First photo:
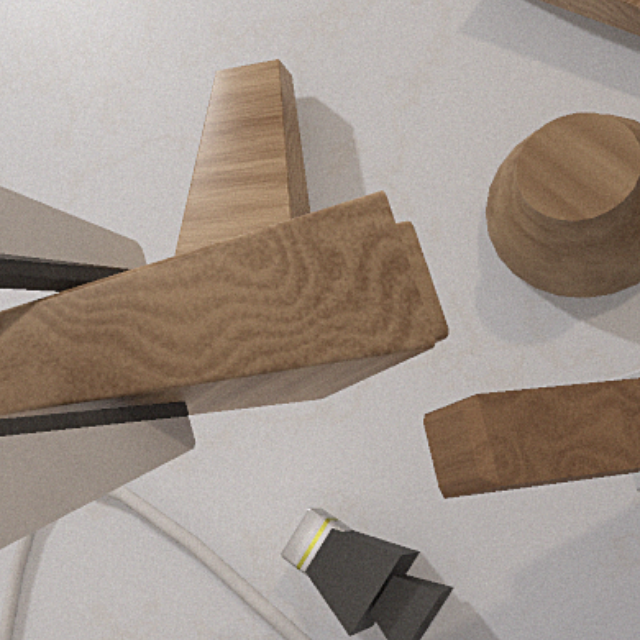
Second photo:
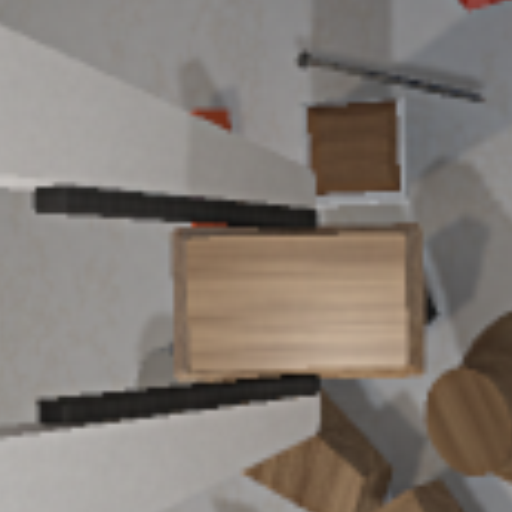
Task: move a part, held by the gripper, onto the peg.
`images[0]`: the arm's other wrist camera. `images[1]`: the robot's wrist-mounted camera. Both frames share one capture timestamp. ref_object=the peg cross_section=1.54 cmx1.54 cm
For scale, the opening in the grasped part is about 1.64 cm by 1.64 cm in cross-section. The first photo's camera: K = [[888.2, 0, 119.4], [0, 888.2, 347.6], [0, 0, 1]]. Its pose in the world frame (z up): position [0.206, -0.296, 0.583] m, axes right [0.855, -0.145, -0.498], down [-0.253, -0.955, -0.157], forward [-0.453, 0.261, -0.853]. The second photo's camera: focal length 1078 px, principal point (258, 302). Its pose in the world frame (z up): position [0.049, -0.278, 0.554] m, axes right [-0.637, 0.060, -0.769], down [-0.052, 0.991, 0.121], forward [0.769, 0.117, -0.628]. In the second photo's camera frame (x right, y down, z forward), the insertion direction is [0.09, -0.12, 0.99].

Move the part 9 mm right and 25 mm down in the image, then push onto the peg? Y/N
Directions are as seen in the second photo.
No. That move goes the wrong way. Swing the part's rear end 3 deg left and 7 deg down in the image, pivoting on its leading end. Twist it 2 deg counterclockwise, as seen from its rear end. Move the part 9 mm right and 25 mm up in the image. Then push it straight on.
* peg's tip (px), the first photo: (450, 449)
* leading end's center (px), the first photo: (400, 295)
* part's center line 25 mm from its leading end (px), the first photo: (262, 324)
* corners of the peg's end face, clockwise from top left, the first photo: (423, 423), (462, 409), (479, 477), (438, 487)
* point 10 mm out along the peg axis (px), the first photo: (399, 455)
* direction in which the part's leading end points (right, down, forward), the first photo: [0.95, -0.20, 0.26]
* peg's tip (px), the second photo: (353, 148)
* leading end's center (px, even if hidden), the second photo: (298, 302)
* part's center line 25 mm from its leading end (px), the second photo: (297, 302)
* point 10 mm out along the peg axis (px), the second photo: (353, 146)
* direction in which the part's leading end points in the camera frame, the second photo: [0.04, 0.00, 1.00]
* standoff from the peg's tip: 10 mm
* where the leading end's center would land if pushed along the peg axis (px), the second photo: (301, 295)
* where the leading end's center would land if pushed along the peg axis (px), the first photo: (450, 292)
